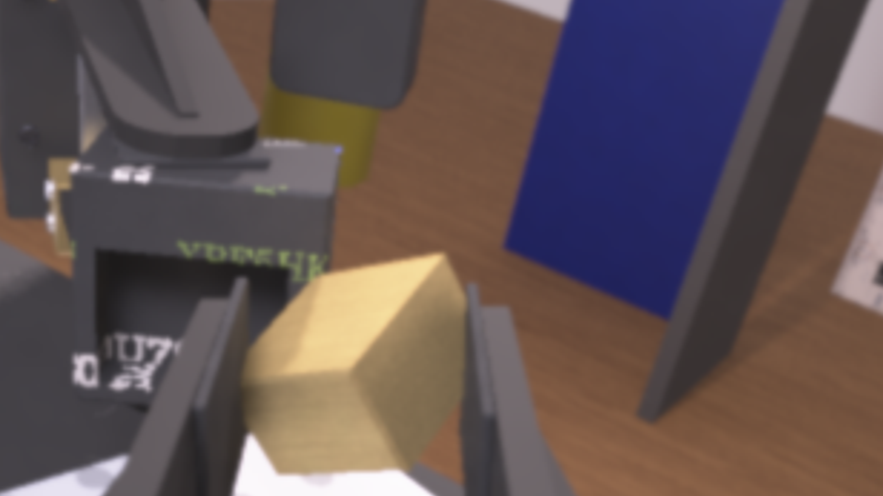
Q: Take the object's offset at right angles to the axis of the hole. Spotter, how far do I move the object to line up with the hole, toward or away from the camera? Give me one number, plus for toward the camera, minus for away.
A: -13 mm
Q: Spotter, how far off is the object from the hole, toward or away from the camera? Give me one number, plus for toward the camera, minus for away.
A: +13 mm
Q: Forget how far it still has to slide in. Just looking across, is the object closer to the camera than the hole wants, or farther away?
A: closer
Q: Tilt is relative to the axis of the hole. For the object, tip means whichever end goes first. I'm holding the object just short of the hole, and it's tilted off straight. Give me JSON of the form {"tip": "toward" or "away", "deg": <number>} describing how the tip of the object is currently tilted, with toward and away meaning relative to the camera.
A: {"tip": "toward", "deg": 23}
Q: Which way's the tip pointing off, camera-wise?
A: Toward the camera.
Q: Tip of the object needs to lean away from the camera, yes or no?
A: Yes
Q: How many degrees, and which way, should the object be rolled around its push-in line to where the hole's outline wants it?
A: 30° clockwise.
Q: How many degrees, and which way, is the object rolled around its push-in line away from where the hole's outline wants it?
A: 30° counterclockwise.
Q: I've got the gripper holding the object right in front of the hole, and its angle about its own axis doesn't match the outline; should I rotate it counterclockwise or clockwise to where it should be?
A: Rotate it 30° clockwise.
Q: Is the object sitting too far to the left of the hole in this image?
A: No
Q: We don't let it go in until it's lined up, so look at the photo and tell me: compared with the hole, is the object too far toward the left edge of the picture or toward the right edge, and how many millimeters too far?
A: Toward the right edge, 31 mm
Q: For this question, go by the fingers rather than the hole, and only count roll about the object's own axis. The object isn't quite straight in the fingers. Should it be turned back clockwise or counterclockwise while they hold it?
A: It should be turned back clockwise, 30 degrees.
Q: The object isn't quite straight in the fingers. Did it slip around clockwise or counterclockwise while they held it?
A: It slipped around counterclockwise, 30 degrees.
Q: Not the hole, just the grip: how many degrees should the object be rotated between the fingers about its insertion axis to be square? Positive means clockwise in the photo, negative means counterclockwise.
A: 30°
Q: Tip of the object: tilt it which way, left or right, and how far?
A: 23° to the left
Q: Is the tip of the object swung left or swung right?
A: It's swung right.
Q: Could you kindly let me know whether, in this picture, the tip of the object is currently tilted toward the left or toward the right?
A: The tip is tilted toward the right.
